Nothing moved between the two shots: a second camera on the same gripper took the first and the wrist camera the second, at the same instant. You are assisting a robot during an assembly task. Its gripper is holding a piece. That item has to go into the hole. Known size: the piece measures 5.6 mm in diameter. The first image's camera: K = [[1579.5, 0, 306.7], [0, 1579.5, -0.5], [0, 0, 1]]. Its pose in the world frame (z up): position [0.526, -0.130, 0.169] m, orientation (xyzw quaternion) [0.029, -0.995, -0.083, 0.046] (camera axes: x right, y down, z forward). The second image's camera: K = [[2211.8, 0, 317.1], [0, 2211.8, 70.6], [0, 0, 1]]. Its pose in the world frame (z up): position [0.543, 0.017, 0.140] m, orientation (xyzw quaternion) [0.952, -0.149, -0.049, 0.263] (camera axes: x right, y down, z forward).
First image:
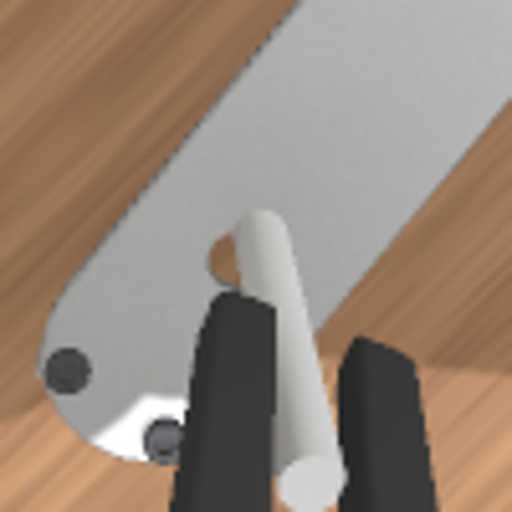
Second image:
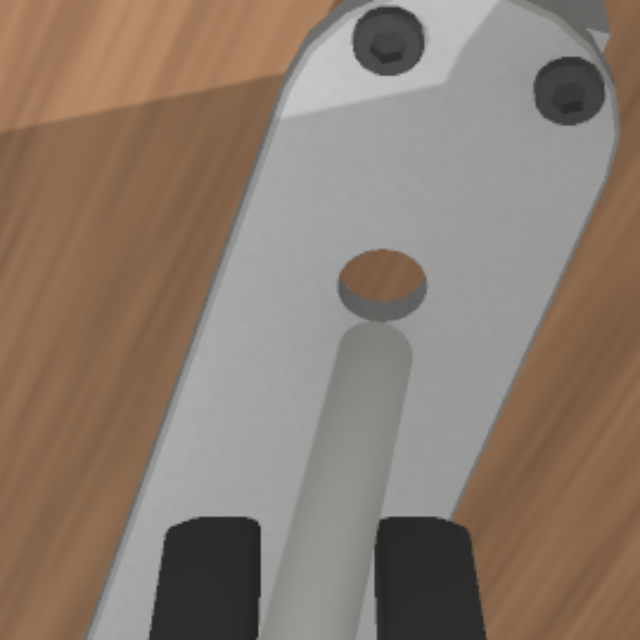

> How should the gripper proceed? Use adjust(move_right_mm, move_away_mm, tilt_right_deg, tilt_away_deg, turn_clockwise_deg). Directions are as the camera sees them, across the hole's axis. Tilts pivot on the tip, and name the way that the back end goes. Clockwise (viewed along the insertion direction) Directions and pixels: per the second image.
adjust(0.6, -4.4, 7, 10, 0)
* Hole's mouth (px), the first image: (238, 261)
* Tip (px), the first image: (260, 233)
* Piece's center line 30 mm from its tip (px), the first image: (296, 410)
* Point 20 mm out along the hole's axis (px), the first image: (248, 332)
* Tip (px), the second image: (374, 355)
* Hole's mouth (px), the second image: (382, 285)
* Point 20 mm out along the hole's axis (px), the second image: (385, 469)
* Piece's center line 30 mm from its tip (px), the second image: (319, 588)
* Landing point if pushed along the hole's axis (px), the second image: (374, 333)
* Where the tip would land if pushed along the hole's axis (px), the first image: (258, 225)
